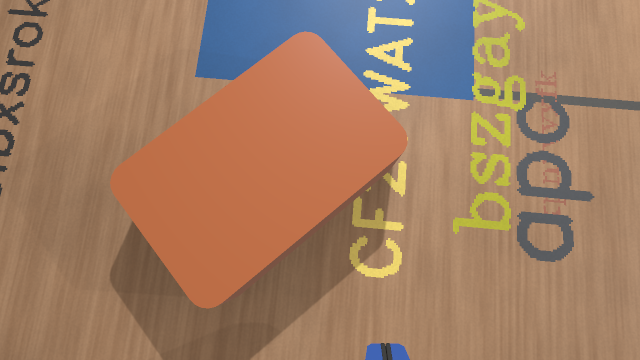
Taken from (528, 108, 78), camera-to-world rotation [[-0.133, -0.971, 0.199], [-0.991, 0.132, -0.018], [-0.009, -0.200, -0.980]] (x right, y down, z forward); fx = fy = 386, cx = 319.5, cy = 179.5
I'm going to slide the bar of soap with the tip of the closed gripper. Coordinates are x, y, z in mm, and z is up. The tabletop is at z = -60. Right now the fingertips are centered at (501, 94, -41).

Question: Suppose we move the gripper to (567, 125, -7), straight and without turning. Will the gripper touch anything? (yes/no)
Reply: no

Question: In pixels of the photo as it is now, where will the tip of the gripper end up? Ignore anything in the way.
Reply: (230, 100)

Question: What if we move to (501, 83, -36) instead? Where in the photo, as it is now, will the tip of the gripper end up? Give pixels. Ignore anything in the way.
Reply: (426, 344)

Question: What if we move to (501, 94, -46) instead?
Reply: (381, 342)

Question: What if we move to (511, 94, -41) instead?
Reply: (379, 311)
